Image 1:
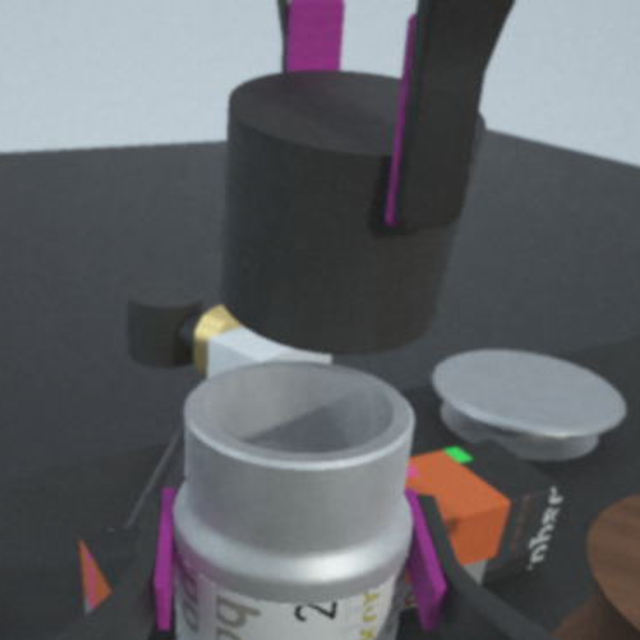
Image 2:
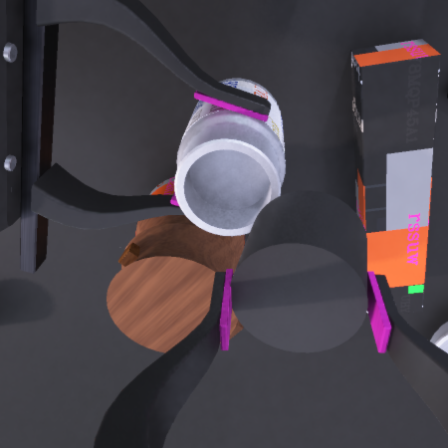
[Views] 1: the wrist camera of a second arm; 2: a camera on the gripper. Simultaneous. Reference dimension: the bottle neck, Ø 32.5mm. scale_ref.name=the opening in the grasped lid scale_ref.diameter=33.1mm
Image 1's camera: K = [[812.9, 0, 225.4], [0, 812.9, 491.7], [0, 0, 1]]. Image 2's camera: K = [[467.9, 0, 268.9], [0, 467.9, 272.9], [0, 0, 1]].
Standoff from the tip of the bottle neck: 5.9 mm
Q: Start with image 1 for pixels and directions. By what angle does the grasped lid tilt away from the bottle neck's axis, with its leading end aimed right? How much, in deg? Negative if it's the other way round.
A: -4
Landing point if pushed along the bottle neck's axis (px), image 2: [306, 233]
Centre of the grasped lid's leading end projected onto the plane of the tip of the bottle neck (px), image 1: [324, 329]
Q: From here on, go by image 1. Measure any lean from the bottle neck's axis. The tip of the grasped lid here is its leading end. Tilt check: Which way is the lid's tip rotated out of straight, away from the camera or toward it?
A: The tip is rotated 9° away from the camera.
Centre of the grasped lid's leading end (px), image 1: [327, 296]
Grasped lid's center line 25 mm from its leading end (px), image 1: [350, 142]
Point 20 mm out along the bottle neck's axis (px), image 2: [222, 224]
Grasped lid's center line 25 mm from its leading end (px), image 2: [299, 291]
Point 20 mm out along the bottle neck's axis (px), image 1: [307, 266]
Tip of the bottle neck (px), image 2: [227, 191]
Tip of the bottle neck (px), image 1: [298, 405]
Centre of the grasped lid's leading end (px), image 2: [308, 243]
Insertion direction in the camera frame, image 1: [-0.01, 0.84, 0.55]
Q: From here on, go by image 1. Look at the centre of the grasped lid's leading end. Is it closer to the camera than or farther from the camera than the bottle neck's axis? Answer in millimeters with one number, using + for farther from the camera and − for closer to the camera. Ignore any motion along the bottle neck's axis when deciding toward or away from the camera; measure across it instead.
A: +28.8
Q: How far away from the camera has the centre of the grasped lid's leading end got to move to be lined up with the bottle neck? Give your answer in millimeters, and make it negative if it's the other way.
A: -28.8
